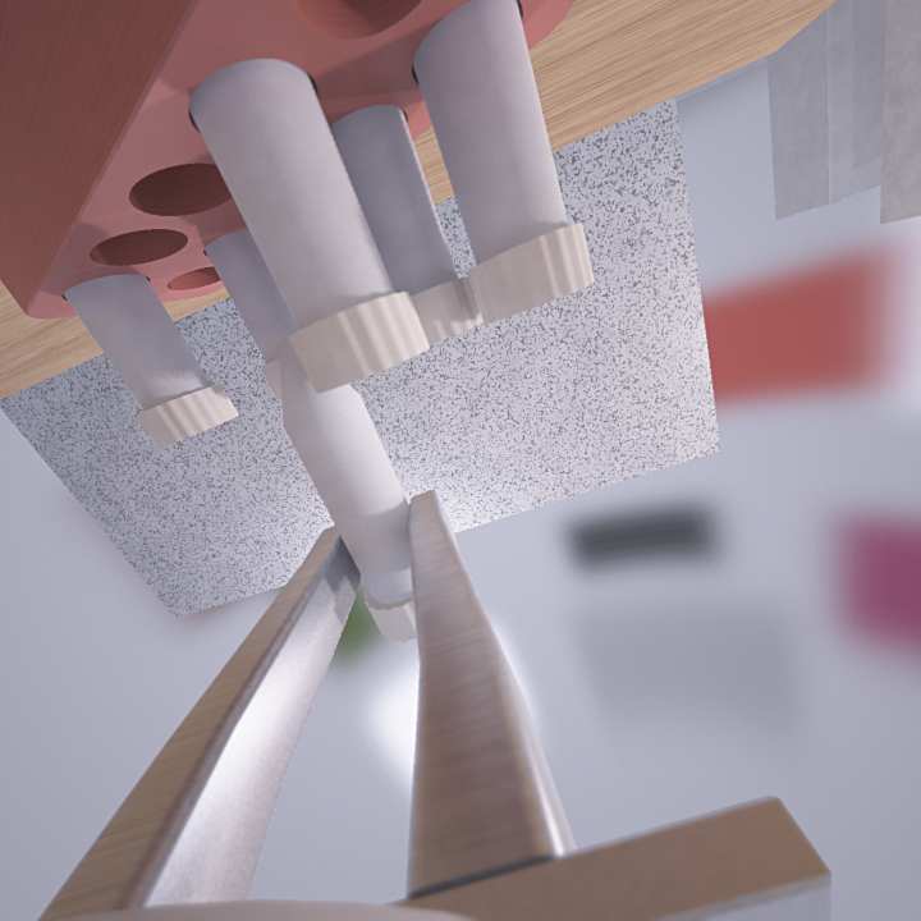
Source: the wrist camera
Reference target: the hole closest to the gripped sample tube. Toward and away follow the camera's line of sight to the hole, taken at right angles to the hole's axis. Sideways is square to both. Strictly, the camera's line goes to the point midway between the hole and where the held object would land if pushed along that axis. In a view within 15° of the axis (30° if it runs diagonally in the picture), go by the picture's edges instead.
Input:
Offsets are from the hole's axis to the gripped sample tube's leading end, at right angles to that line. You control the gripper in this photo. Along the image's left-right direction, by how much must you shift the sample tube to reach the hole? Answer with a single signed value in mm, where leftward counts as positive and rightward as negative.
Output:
+5.2 mm

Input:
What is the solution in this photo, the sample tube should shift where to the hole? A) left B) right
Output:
A

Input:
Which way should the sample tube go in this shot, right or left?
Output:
It should go left.

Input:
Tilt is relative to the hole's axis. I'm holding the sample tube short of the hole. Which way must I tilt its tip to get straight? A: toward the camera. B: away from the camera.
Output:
A

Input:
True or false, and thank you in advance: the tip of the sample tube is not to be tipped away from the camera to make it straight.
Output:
True

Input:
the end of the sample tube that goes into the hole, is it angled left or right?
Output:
right

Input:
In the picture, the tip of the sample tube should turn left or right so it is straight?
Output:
left

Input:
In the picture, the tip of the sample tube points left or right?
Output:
right
